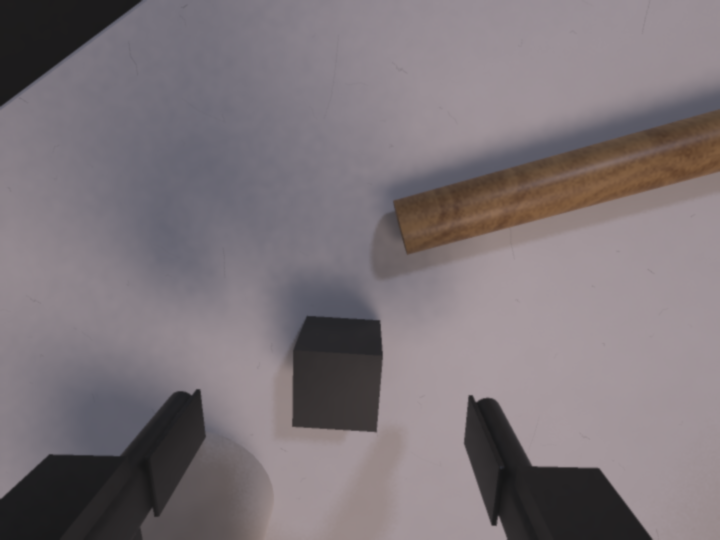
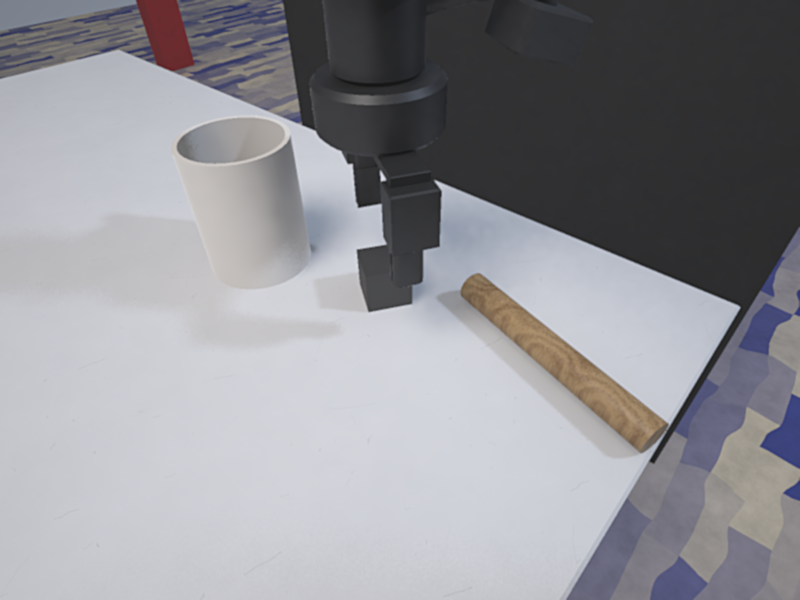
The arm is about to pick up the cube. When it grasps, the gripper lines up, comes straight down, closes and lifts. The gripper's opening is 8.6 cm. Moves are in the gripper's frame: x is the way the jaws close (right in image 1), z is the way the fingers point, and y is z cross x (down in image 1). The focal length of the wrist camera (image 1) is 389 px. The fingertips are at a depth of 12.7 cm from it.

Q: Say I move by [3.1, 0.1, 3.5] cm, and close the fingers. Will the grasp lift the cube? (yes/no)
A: no

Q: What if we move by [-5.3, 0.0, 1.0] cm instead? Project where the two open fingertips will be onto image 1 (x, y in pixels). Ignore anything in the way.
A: [69, 391] and [309, 397]

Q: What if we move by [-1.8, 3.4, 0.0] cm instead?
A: [162, 495] and [406, 501]
